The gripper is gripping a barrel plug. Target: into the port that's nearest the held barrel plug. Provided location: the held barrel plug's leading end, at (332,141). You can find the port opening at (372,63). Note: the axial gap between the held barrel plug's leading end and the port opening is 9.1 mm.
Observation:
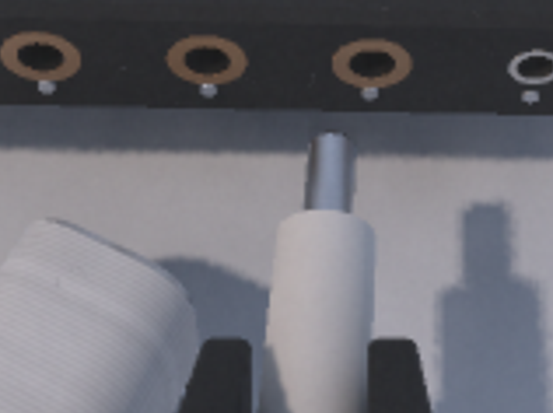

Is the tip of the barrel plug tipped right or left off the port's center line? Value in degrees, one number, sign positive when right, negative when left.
3
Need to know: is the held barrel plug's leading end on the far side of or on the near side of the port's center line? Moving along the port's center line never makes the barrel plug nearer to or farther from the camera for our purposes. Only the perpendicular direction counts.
Far side
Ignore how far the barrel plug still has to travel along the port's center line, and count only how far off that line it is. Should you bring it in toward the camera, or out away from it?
In toward the camera
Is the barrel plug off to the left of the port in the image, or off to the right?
It's off to the left.
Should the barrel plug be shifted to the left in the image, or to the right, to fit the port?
It should be shifted to the right.
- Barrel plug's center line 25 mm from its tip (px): (316,381)
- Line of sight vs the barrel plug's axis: 58 degrees
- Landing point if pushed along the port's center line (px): (334,70)
